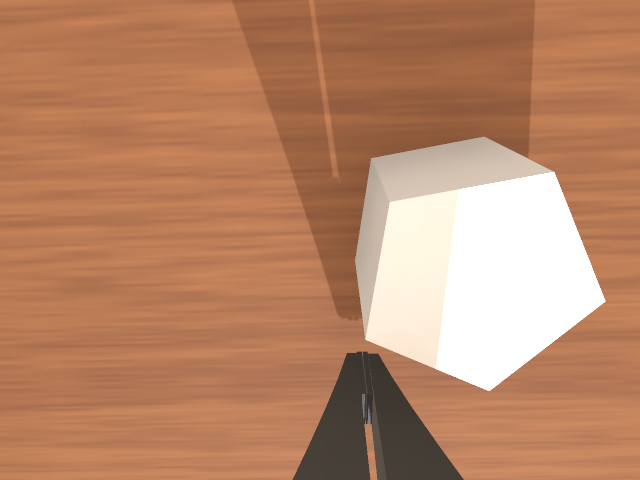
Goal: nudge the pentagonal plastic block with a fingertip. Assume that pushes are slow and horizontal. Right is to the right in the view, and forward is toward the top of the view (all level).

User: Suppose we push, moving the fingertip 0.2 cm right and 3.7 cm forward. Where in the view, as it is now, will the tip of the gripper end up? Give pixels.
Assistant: (373, 246)

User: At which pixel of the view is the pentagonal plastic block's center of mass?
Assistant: (454, 247)

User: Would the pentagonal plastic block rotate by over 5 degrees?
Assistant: Yes
